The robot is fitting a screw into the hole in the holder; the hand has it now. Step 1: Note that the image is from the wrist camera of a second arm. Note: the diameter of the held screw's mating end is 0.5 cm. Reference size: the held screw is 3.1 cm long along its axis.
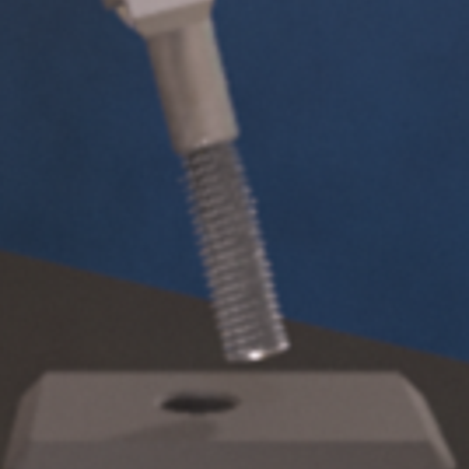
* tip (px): (257,354)
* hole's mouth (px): (197,401)
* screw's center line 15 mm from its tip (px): (209,158)
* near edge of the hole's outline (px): (196,412)
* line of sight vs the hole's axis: 74°
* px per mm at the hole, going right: 12.9
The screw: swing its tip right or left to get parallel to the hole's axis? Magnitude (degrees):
left, 15°
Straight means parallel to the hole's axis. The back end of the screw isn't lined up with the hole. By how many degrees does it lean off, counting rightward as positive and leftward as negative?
-15°
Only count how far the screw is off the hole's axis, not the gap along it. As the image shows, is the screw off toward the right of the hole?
Yes
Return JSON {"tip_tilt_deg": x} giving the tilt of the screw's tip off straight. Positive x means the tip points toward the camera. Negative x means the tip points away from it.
{"tip_tilt_deg": 7}
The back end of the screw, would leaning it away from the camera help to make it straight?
No
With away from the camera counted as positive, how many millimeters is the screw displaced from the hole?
-1.5 mm
